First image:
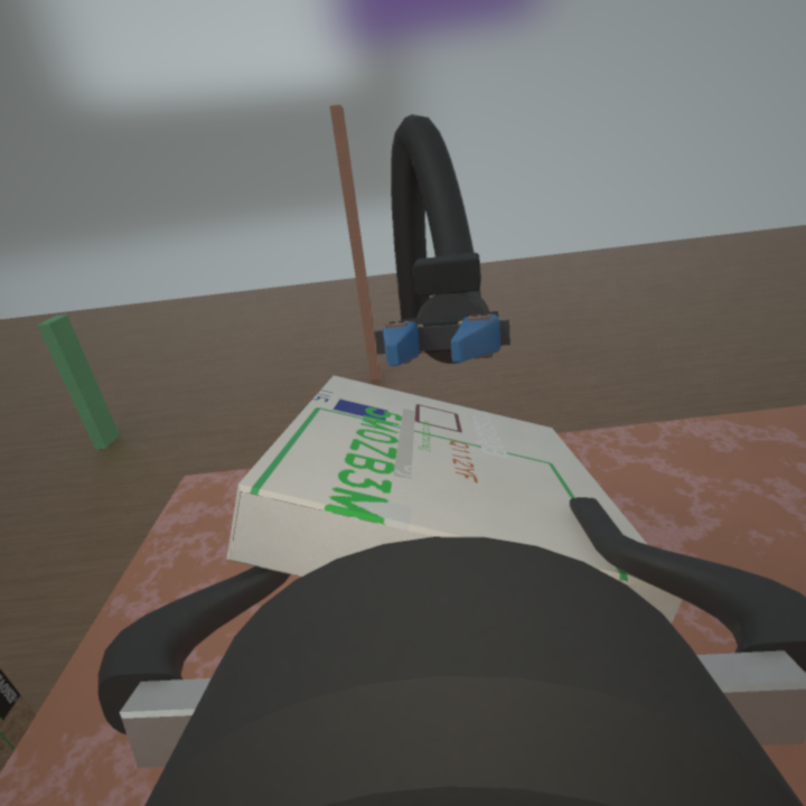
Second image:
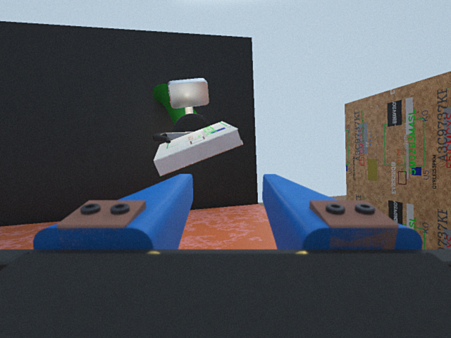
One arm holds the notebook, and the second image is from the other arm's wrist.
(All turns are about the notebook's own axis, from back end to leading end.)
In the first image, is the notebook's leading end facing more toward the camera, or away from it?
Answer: Away
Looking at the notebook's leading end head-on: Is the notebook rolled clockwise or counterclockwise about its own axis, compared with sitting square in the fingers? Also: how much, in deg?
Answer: 19° counterclockwise
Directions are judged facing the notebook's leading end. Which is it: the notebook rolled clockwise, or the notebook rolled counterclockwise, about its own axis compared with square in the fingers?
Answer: Counterclockwise
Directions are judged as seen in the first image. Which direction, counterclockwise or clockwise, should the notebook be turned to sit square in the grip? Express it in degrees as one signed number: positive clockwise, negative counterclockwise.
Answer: -19
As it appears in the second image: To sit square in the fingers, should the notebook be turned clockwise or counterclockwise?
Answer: Clockwise
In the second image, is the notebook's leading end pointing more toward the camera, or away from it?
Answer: Toward
